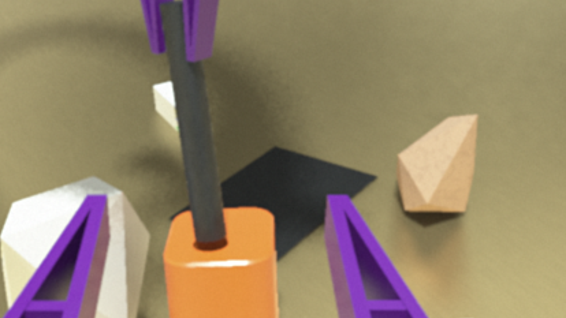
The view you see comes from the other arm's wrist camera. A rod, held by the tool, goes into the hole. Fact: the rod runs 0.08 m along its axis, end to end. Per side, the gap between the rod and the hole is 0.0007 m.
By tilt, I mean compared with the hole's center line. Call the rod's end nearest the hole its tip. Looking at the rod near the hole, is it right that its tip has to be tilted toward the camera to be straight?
No
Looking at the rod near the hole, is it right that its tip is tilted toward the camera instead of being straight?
Yes
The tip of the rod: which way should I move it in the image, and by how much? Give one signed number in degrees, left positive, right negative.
3°
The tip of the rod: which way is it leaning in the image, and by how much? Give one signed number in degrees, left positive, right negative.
-3°
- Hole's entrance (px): (210, 243)
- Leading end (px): (210, 235)
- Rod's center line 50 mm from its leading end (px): (190, 94)
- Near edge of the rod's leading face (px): (211, 241)
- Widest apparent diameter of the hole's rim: 36 px
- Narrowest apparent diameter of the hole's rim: 16 px
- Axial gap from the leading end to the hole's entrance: 2.9 mm
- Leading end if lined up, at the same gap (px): (209, 236)
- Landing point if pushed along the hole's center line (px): (211, 243)
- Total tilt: 5 degrees
